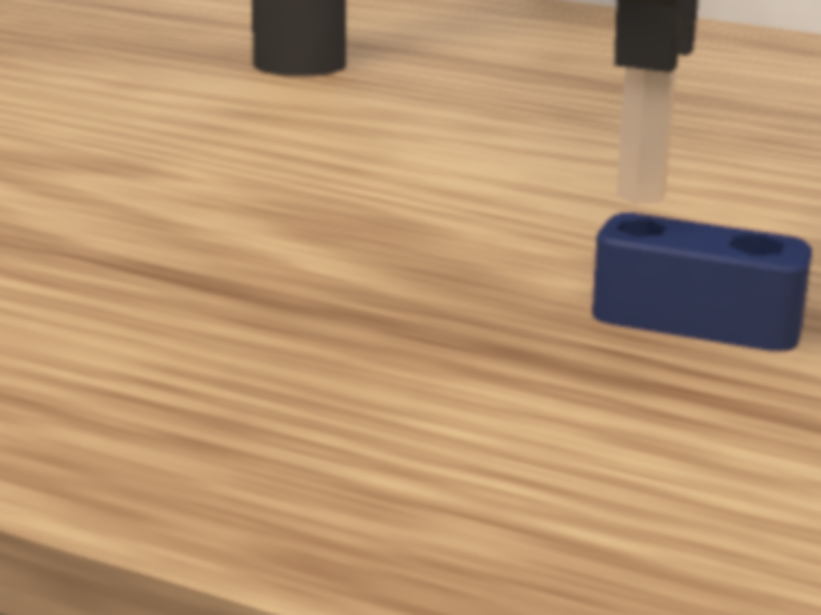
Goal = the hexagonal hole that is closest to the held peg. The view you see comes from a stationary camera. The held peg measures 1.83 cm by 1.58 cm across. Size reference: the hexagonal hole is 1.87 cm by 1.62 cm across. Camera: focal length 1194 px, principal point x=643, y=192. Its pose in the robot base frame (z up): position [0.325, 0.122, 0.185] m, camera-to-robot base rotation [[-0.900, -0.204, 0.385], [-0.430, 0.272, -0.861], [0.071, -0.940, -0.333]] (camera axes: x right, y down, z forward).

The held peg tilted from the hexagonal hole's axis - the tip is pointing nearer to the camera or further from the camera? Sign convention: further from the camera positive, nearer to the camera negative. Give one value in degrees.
3
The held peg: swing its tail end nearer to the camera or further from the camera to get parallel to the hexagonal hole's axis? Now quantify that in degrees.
3° further
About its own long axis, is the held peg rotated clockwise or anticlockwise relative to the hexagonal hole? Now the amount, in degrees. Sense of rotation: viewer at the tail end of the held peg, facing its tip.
0°
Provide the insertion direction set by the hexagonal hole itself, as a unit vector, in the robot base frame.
[0.00, 0.00, -1.00]
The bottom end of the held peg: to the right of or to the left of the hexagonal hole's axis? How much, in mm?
1.1 mm left
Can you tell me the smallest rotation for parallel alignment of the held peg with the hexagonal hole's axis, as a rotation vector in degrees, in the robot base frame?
[3, 1, 0]
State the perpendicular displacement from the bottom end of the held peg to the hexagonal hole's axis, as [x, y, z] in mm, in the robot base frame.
[-1.0, -0.4, 0.0]
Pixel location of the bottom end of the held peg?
x=641, y=194
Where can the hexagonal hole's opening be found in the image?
x=641, y=227
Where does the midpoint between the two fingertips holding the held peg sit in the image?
x=655, y=58
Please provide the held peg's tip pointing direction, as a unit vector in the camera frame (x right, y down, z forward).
[-0.07, 0.92, 0.38]
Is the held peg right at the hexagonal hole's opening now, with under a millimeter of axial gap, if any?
no
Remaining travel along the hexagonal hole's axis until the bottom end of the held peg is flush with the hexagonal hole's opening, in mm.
12.4 mm
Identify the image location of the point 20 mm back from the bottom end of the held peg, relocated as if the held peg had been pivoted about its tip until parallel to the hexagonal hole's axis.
x=645, y=140
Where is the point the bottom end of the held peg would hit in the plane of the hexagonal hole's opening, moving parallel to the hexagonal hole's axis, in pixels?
x=638, y=227
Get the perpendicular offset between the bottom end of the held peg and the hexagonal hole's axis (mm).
1.1
